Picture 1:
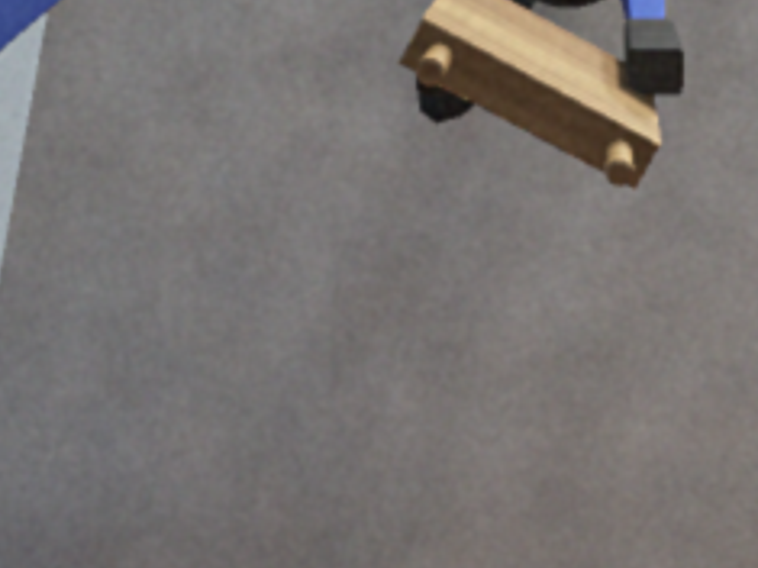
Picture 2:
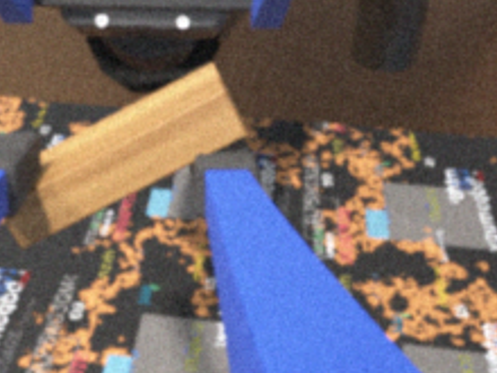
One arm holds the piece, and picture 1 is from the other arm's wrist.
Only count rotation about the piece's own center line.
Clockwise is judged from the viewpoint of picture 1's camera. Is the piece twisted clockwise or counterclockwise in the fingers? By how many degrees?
28° clockwise

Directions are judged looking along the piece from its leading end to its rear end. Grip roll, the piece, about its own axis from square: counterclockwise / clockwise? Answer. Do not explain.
Clockwise

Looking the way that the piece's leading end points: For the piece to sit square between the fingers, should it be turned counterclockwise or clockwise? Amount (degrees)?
28° clockwise
